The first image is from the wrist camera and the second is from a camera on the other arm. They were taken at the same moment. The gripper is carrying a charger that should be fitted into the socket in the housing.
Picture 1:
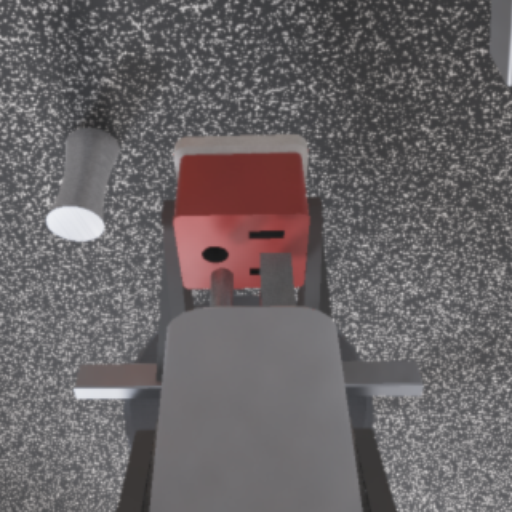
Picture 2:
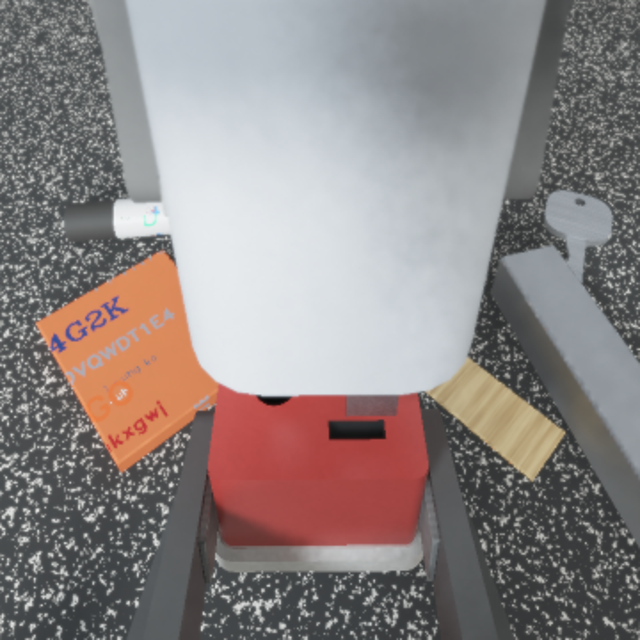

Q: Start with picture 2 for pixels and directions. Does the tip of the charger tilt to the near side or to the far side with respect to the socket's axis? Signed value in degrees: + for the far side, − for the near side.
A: 0

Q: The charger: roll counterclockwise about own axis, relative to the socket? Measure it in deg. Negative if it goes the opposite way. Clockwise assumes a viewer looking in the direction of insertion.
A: 0

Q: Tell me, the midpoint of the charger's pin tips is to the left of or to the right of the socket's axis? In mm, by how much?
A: right, 1.6 mm

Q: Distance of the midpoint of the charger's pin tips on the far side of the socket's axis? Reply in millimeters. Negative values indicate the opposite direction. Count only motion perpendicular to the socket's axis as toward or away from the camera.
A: -0.3
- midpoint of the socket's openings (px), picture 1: [242, 254]
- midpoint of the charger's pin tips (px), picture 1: [250, 272]
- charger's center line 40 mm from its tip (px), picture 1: [254, 479]
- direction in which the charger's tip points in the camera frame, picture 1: [0.01, -0.69, 0.72]
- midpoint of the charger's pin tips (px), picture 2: [328, 367]
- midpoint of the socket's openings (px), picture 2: [317, 385]
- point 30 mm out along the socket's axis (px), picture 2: [315, 229]
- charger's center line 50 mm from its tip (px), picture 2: [331, 34]
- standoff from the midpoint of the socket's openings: 4.7 mm
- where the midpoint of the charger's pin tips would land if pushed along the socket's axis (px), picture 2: [328, 387]
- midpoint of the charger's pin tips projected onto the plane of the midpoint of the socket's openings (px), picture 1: [249, 255]

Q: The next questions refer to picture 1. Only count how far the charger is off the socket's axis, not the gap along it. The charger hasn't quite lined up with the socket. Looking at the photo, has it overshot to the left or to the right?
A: It has overshot to the right.

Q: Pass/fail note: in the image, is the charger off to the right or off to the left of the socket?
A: Off to the right

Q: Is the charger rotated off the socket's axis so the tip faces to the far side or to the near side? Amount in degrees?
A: 0°
